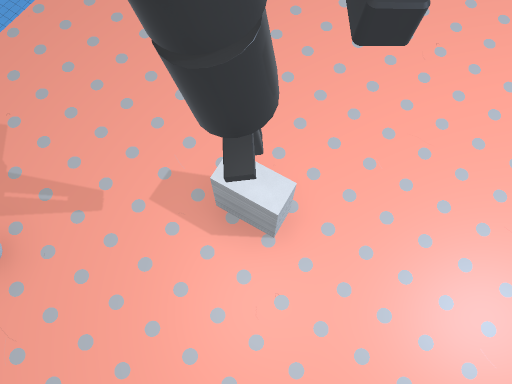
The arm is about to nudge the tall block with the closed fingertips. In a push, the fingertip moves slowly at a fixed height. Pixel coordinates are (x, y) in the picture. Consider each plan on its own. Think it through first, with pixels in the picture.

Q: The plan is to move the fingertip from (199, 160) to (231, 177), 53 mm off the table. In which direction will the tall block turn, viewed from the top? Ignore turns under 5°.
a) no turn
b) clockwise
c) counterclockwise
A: Center of mass: (253, 195)
The line of the push goes through the center of mass.
That leaves almost no lever to turn it.
Answer: a

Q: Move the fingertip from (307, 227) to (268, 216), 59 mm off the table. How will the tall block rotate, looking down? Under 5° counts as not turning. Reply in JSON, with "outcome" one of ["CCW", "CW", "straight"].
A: Center of mass: (253, 195)
Looking along the push, its line passes 23 mm left of the center of mass.
Pushing on the left turns it clockwise.
Answer: {"outcome": "CW"}

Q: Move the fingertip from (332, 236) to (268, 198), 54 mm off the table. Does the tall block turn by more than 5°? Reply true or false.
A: Center of mass: (253, 195)
The line of the push goes through the center of mass.
That leaves almost no lever to turn it.
Answer: false
